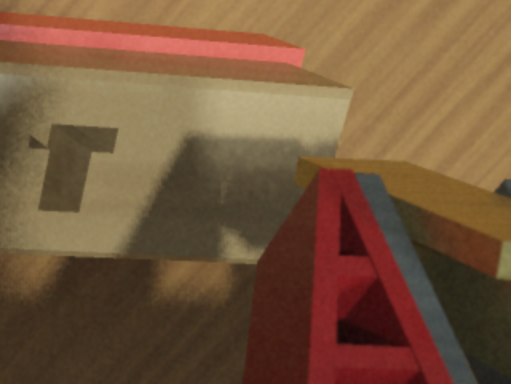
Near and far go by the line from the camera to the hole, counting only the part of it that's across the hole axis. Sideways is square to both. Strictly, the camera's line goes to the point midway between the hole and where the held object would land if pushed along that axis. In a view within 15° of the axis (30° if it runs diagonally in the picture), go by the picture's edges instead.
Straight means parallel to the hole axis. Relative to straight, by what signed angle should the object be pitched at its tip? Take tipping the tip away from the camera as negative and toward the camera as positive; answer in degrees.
+11°
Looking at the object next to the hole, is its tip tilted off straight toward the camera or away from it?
Its tip is tilted off away from the camera.
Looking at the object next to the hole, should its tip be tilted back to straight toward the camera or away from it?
Its tip should be tilted back toward the camera.
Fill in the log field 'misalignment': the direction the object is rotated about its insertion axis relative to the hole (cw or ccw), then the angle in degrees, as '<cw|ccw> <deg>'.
ccw 3
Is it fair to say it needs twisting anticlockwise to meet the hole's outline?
No
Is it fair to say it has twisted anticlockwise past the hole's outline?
Yes
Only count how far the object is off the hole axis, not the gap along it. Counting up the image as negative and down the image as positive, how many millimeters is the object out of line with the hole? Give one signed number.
-12.2 mm
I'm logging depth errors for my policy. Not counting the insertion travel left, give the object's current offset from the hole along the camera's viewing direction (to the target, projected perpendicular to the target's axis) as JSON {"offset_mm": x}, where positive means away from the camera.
{"offset_mm": 11.8}
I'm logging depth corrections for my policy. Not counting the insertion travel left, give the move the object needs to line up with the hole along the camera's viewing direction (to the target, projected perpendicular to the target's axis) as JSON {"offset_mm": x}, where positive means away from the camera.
{"offset_mm": -11.8}
